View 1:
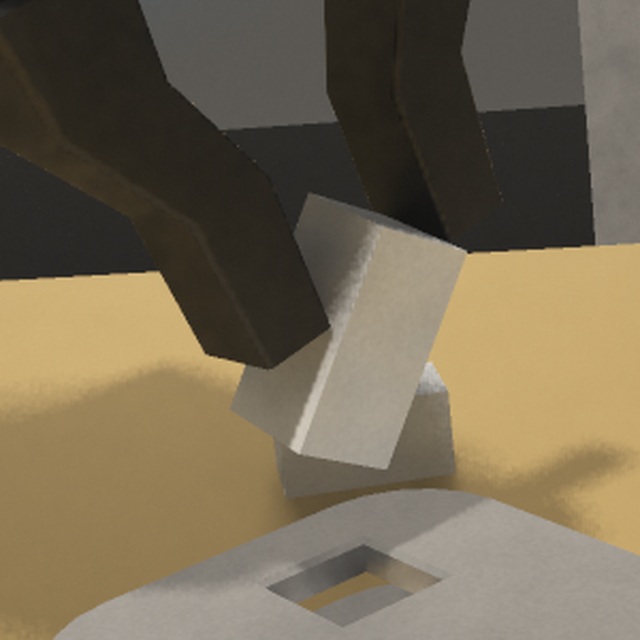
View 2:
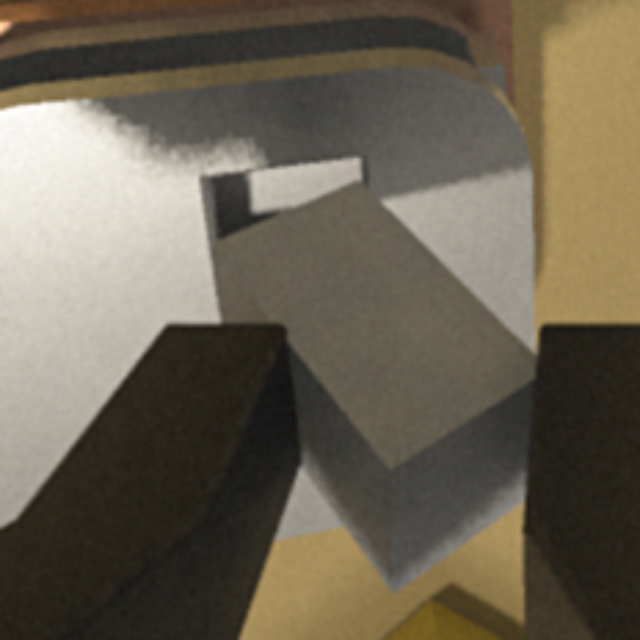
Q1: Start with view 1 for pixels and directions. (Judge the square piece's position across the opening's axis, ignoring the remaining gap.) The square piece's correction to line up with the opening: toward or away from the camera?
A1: Toward
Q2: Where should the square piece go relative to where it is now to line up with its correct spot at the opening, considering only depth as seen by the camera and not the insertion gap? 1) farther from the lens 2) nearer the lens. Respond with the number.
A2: 2
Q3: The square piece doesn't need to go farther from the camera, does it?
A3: No, it doesn't.
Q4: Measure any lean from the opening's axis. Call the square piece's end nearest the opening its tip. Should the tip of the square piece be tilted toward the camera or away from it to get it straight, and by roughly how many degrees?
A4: Away from the camera, 10°
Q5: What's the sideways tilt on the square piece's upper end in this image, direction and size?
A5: Right, 26°
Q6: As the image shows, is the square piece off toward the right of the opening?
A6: No
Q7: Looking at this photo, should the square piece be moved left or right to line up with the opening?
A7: It should be moved right.
